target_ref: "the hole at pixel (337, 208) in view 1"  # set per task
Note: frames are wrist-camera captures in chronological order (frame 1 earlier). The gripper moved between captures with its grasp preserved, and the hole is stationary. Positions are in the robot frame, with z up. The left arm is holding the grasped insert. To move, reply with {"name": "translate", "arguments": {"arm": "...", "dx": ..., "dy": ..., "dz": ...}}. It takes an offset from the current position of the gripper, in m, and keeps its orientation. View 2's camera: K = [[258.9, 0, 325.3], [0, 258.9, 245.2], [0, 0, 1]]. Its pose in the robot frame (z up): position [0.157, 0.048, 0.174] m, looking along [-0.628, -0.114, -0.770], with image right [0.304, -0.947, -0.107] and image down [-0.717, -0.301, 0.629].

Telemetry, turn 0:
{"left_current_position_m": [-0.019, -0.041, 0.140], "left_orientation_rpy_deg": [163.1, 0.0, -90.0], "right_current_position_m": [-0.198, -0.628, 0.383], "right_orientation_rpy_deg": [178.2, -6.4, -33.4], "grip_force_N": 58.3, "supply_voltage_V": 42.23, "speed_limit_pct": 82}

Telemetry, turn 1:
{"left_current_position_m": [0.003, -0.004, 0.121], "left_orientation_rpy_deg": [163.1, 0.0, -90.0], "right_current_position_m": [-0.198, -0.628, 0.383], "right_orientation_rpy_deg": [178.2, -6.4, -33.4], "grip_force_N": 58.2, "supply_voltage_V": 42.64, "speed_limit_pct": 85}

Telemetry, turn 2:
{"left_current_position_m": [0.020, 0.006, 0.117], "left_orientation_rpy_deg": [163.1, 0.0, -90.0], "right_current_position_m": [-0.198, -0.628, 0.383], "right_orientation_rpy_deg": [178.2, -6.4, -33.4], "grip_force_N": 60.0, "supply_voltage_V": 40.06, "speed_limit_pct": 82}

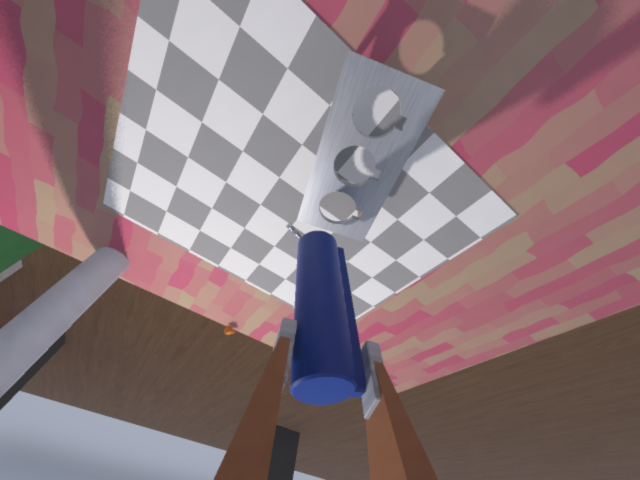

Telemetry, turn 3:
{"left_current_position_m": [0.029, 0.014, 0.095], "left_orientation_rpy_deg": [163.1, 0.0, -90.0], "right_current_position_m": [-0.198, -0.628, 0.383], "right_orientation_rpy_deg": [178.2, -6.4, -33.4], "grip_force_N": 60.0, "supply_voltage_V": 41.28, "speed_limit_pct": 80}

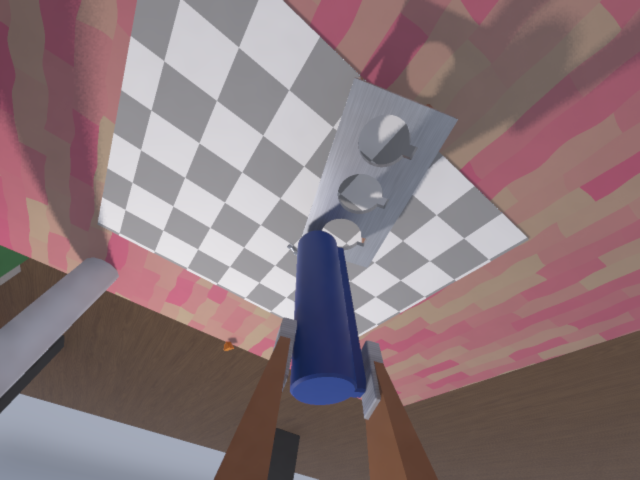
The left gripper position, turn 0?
[-0.019, -0.041, 0.140]
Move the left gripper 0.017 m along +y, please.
{"name": "translate", "arguments": {"arm": "left", "dx": 0.000, "dy": 0.017, "dz": 0.000}}
